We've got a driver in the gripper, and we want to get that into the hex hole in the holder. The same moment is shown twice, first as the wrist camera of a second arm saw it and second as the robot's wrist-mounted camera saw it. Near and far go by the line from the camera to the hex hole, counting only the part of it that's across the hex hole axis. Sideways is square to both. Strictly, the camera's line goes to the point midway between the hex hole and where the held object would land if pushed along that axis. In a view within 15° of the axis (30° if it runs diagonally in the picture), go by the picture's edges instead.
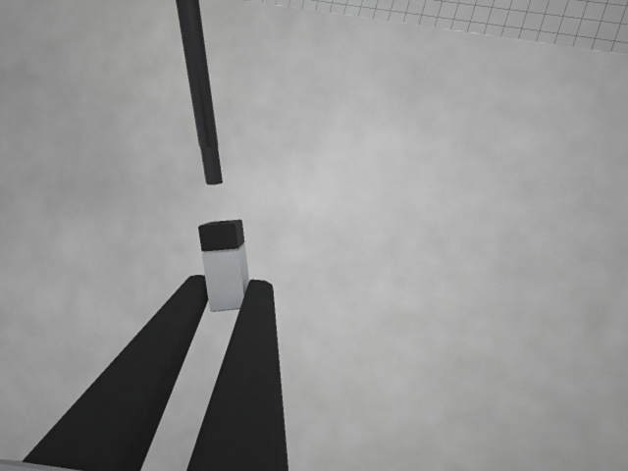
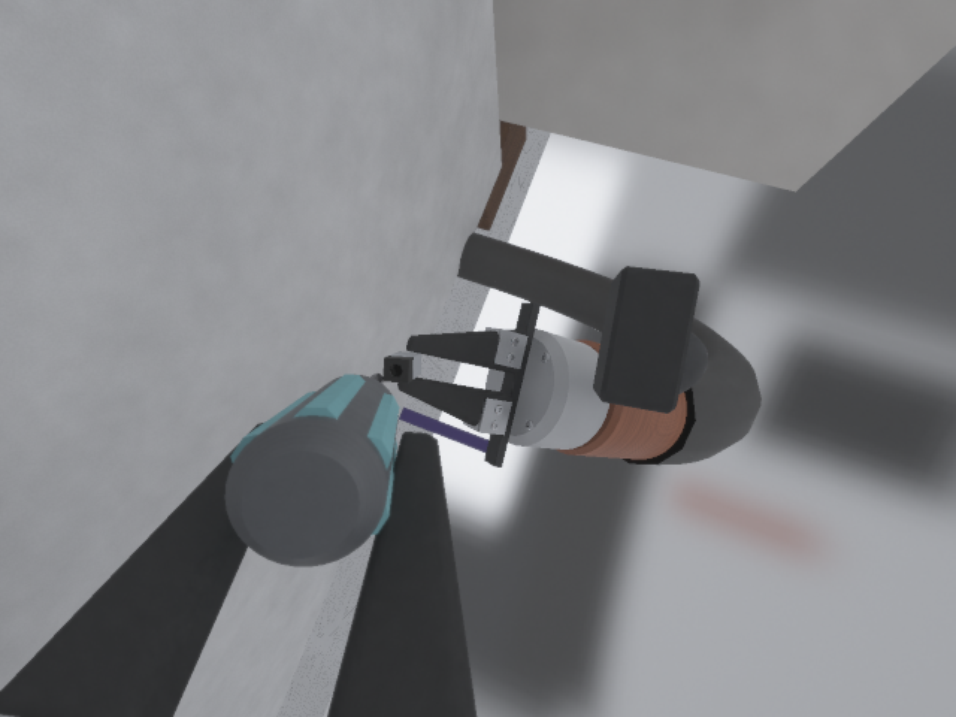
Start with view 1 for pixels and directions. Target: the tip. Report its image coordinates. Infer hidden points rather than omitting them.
(214,183)

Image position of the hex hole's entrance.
(221,222)

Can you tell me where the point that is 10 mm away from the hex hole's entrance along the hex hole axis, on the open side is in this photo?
(216,185)

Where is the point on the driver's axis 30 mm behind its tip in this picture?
(196,59)

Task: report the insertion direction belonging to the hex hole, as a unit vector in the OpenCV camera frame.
[0.07, 0.98, 0.16]

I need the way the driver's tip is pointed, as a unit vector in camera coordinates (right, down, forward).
[0.01, 0.93, 0.37]

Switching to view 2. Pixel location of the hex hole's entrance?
(396,370)

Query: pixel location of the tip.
(377,379)

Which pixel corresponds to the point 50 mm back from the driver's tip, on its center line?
(358,410)

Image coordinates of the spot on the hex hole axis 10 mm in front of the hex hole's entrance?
(388,375)

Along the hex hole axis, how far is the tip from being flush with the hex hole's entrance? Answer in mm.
11 mm

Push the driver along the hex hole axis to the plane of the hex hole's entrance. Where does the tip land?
(386,374)

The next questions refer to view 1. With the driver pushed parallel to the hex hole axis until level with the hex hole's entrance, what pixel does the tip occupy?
(219,221)

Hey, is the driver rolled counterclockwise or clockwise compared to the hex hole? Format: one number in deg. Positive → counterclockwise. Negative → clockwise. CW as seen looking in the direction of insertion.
21.7

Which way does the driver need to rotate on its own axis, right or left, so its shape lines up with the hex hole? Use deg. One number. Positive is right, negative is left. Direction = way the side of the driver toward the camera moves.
-21.7

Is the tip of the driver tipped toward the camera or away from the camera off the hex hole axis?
Away

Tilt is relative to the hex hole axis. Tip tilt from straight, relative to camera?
13.0° away from the camera.

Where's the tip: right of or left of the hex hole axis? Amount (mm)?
Left, 1 mm

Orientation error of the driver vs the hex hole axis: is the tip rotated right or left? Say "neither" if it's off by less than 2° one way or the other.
neither

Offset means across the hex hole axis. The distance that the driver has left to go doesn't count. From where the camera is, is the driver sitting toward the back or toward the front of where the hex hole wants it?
back

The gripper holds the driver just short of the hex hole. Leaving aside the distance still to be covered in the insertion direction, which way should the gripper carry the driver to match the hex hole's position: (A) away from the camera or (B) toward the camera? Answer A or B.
B
